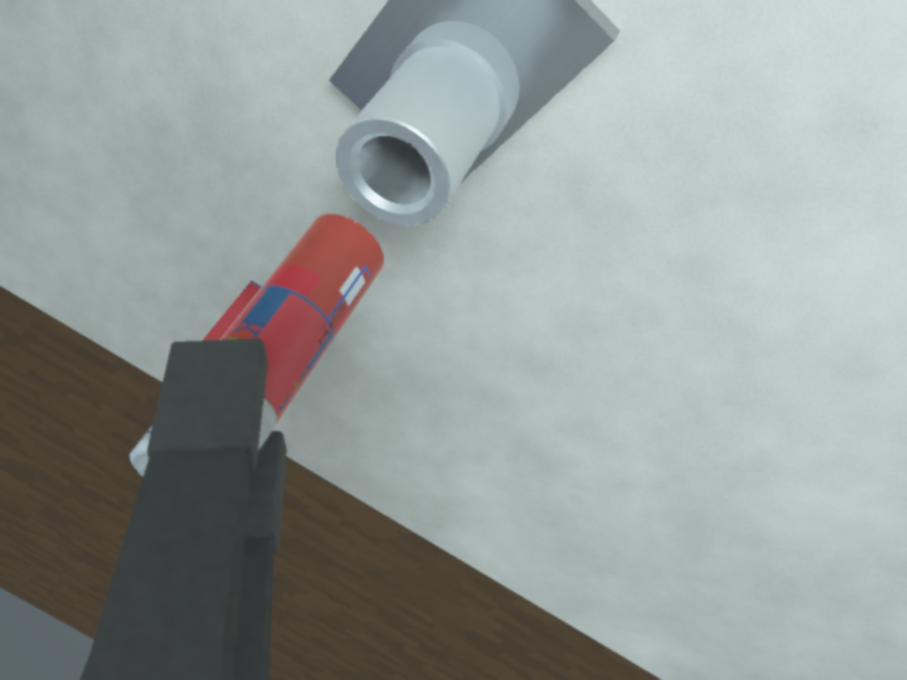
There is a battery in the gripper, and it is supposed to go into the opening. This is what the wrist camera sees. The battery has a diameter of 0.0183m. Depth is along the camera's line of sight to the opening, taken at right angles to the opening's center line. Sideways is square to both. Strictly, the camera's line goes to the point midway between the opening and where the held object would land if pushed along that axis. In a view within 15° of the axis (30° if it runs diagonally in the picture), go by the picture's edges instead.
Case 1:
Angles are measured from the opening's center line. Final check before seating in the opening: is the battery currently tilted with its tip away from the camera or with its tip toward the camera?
It is tilted with its tip 7° toward the camera.

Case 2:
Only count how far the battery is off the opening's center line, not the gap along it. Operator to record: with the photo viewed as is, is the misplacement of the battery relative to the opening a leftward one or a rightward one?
Rightward

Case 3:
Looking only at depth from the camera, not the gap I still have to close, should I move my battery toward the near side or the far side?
Toward the near side.
